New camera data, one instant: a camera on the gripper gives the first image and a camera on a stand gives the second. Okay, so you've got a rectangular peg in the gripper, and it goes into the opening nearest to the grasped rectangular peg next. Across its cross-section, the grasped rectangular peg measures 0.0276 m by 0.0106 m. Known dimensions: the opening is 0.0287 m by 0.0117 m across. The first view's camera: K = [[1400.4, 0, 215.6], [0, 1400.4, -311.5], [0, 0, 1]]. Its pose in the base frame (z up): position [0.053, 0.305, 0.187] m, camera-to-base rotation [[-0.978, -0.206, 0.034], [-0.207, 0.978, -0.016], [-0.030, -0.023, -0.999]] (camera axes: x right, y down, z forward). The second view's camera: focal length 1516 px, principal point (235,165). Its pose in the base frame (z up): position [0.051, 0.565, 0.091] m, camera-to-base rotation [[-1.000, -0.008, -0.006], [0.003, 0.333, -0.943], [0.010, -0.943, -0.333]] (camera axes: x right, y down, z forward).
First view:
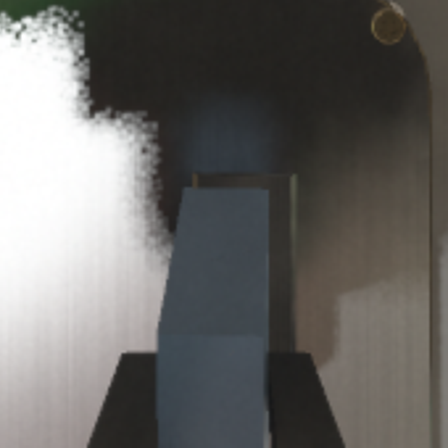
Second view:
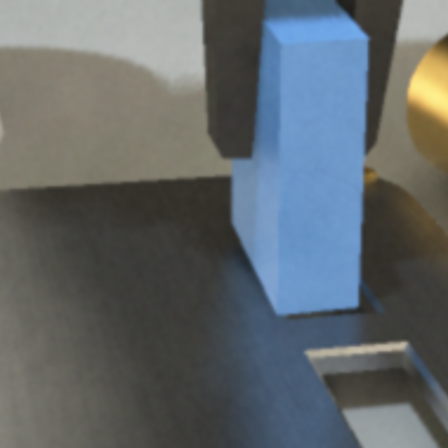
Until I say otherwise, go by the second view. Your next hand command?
Swing the rectangular peg's tail end 4.1° away from the camera, pivoting on its leading end. Shift the rectangular peg 2.1 mm right and 0.6 mm away from the camera. Then guide it straight in.
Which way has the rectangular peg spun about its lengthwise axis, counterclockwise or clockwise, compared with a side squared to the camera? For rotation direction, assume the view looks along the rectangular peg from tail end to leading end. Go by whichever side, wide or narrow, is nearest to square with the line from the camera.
counterclockwise
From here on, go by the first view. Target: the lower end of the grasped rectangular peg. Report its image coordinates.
(226,297)
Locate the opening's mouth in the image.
(244,293)
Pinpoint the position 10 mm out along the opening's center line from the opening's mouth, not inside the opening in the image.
(243,328)
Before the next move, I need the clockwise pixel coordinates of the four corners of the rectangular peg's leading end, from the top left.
(184,187), (269,189), (269,406), (184,404)
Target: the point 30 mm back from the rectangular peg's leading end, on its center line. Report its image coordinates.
(213,436)
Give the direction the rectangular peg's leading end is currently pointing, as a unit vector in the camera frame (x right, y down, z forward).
[0.05, -0.05, 1.00]
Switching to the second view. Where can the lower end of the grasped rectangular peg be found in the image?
(291,262)
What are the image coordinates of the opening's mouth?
(306,269)
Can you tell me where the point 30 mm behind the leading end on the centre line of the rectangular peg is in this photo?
(295,52)
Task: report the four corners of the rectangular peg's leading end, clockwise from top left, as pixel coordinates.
(231,222), (304,215), (358,306), (277,315)
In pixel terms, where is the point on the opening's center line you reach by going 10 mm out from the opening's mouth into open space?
(308,200)
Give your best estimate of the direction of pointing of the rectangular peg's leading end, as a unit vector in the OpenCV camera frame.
[0.00, 0.92, 0.40]
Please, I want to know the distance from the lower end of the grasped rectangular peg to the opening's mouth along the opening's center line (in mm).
1.2 mm
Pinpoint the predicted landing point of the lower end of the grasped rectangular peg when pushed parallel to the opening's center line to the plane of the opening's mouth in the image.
(291,270)
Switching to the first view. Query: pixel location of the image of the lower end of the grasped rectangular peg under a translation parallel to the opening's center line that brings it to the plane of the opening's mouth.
(227,293)
